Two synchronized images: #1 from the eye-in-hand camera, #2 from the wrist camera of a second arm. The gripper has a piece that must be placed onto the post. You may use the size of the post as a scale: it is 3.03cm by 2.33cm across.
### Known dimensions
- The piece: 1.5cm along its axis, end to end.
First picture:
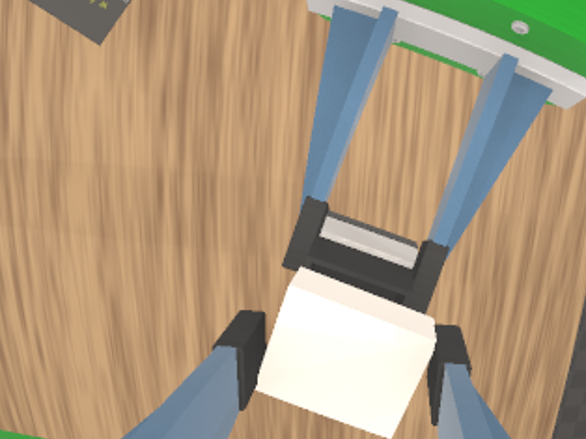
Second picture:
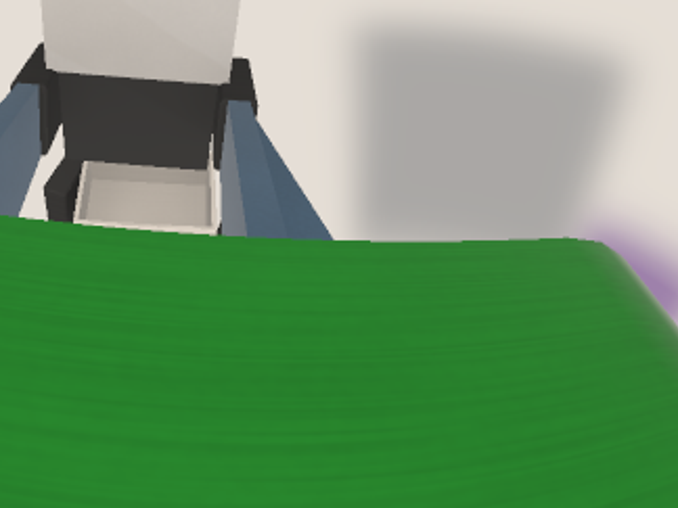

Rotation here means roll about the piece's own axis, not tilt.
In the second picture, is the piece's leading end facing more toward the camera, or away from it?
Toward

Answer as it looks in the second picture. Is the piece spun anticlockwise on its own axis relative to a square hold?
Yes

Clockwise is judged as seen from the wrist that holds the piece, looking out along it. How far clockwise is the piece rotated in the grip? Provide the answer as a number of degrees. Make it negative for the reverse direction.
18
